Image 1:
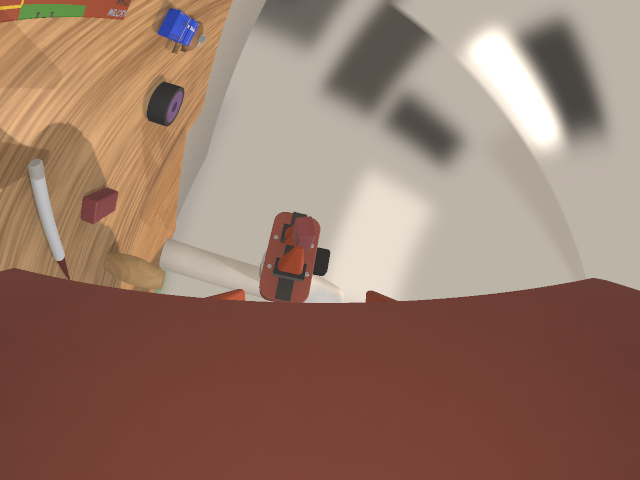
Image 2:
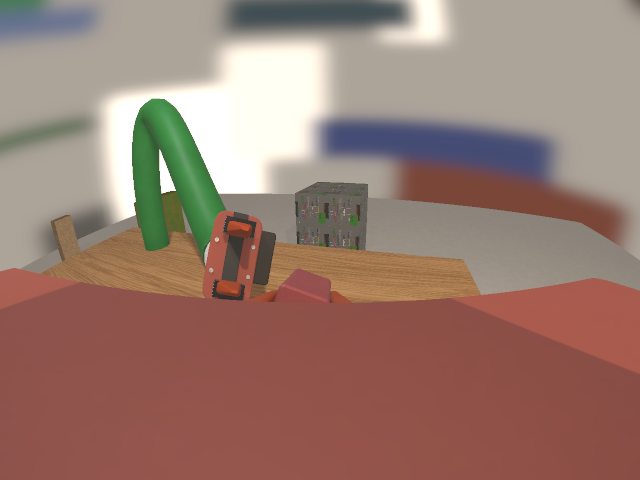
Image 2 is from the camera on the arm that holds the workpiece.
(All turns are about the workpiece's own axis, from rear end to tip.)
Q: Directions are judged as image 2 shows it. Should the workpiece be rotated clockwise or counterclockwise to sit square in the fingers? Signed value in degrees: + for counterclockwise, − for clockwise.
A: 19.6
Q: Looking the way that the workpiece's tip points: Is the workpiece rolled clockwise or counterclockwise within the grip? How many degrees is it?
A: 19.6° clockwise
